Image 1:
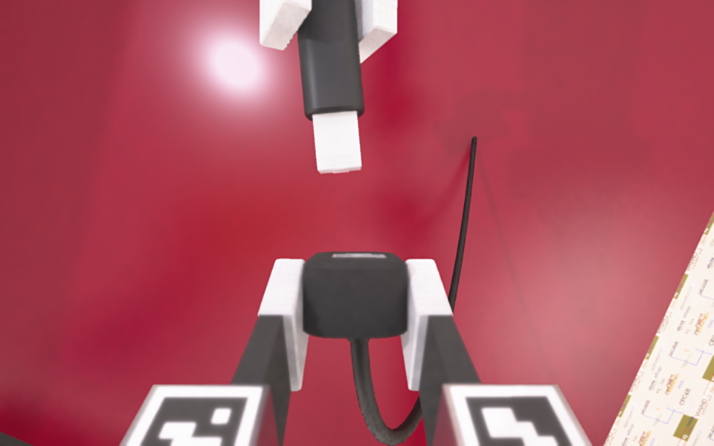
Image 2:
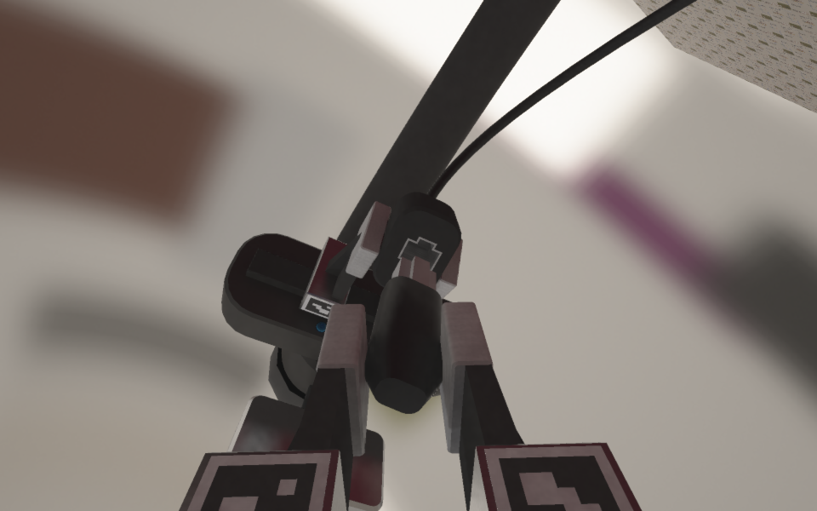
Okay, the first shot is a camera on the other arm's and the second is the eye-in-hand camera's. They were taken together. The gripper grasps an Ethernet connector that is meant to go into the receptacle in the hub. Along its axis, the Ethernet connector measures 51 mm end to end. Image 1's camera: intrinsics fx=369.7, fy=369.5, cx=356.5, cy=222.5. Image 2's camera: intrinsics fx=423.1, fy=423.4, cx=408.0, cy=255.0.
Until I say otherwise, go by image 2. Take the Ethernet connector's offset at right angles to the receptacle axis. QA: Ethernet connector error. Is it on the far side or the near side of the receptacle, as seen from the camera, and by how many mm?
Near side, 6.0 mm
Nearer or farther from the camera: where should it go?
farther
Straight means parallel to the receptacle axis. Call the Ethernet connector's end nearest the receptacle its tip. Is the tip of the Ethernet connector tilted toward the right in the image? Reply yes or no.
yes
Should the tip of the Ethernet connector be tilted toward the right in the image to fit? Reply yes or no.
no
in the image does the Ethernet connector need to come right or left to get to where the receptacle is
right
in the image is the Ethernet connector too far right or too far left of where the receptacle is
too far left
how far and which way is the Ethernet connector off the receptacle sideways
2.4 mm left
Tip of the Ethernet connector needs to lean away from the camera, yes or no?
No
